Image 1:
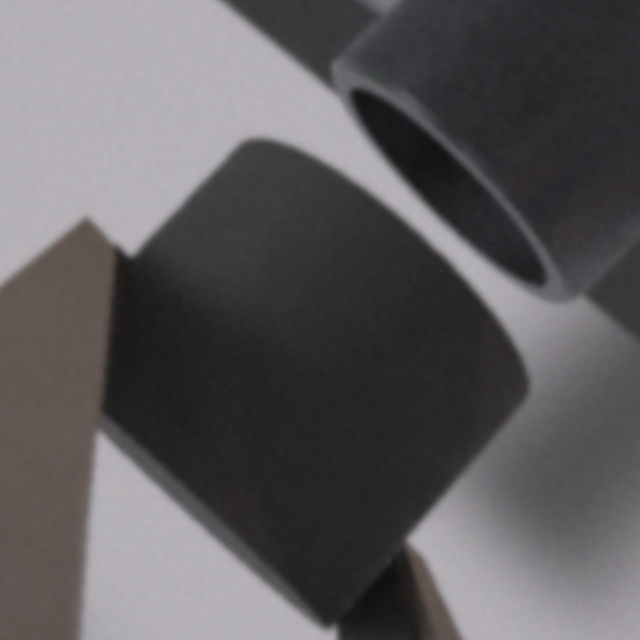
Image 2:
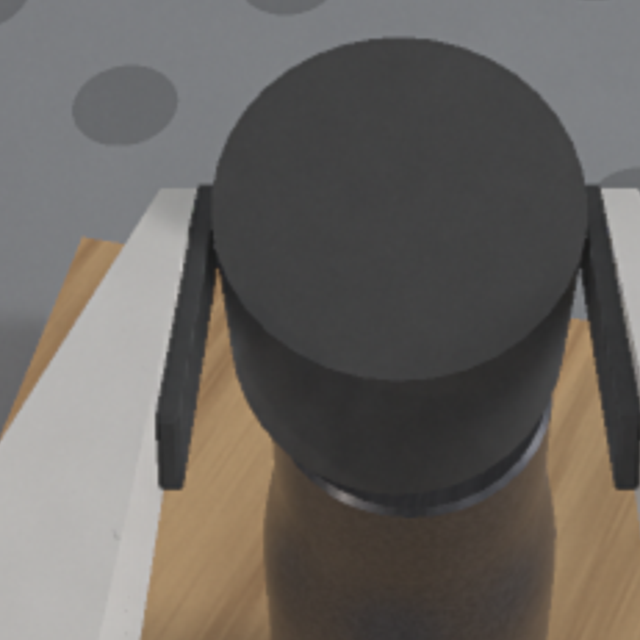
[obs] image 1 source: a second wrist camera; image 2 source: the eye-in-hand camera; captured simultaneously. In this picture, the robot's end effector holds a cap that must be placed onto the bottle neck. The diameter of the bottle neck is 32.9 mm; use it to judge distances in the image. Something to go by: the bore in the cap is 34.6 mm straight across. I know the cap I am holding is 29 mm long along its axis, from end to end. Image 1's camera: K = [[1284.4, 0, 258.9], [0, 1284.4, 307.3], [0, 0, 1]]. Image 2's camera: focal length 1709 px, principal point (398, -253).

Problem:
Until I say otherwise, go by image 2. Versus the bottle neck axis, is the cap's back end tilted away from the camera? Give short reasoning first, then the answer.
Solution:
If it were straight, the cap would be seen about 34° from end-on
It's seen about 24° from end-on
Its back end leans 34 - 24 = 10° towards the camera, so its leading end points away from the camera
Answer: No
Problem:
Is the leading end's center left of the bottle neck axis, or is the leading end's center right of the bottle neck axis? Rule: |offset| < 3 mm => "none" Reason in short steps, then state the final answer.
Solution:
Leading end at (397, 323), bottle neck at (410, 377)
Gap along the axis ≈ 10.6 mm
Pushed straight on, it lands at (398, 377)
Its miss has a component of 12.7 px left
Scale that way ≈ 8.67 px/mm
Offset = 12.7 / 8.67 = 1.5 mm
Answer: none
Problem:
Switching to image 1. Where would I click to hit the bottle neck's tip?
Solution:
(446, 188)
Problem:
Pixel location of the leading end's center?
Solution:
(378, 274)
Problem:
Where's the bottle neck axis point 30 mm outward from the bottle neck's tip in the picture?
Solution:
(226, 403)
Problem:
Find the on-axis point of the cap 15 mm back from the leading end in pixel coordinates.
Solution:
(276, 386)
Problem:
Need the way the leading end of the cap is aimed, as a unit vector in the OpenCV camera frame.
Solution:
[0.67, -0.72, 0.19]
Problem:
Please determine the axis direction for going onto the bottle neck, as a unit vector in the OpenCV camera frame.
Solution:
[0.72, -0.70, 0.03]
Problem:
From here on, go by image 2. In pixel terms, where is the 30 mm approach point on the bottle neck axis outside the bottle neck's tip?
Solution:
(411, 213)
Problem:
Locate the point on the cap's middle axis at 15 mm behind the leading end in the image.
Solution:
(398, 261)
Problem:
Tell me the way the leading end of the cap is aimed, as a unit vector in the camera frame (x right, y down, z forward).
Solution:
[-0.01, 0.68, 0.73]
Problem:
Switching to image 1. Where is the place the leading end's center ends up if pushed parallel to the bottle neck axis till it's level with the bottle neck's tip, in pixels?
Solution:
(455, 199)
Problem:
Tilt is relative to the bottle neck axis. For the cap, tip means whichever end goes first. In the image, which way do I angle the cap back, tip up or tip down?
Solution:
Tip down
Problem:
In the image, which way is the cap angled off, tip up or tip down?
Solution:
Tip up
